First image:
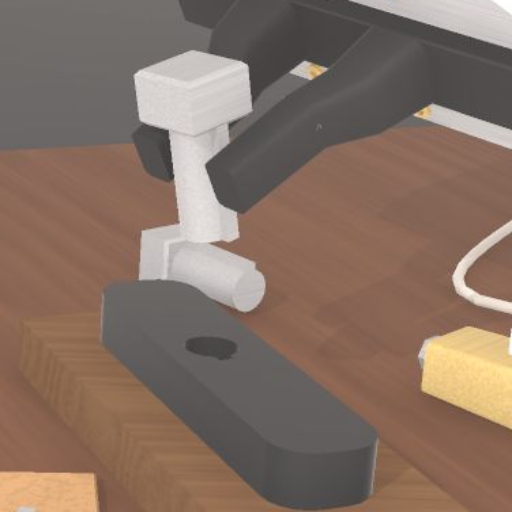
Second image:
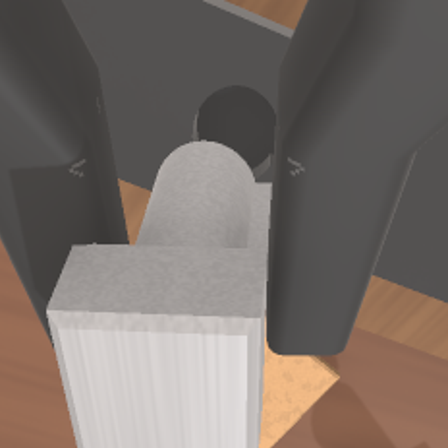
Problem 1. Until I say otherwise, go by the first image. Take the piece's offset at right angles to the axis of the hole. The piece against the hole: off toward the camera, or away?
away
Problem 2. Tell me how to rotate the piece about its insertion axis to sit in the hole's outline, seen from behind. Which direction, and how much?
Clockwise, 19 degrees
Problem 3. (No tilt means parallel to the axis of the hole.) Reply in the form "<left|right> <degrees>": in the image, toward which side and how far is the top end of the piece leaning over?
left 9
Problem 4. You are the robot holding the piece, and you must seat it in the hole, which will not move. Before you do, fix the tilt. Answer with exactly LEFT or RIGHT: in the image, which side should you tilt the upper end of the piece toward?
RIGHT
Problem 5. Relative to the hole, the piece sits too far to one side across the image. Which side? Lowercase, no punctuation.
left
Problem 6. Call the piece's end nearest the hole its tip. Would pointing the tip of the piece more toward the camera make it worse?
No
